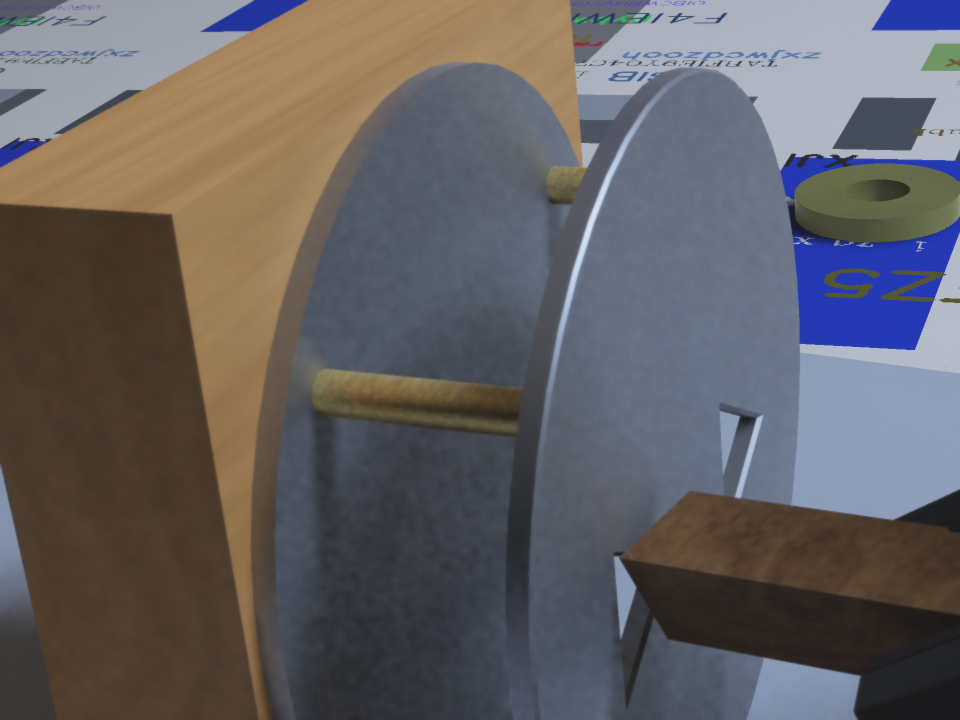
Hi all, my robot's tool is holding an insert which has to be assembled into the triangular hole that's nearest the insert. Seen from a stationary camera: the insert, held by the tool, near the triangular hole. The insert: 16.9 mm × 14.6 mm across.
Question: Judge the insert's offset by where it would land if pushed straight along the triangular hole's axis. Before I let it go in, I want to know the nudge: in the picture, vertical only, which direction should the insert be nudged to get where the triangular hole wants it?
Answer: Down

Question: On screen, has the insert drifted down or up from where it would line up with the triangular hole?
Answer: Up

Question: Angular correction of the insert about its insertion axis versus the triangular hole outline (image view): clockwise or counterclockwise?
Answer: clockwise

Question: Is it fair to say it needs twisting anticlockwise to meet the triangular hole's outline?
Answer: No

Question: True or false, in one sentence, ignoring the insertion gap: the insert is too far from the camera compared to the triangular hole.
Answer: True, it is too far from the camera.

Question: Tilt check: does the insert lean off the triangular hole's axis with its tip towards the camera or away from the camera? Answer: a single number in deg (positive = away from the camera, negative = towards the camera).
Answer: 8

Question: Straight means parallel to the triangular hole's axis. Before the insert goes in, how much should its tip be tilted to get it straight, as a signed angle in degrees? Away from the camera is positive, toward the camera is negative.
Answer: -8°
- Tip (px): x=659, y=562
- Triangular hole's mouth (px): x=638, y=605
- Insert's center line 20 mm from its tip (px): x=828, y=590
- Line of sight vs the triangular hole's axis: 72°
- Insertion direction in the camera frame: [-0.91, -0.08, 0.41]
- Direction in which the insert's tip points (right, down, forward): [-0.84, -0.09, 0.54]
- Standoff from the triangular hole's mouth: 1.6 mm
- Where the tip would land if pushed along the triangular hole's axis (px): x=645, y=560
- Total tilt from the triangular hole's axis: 9°
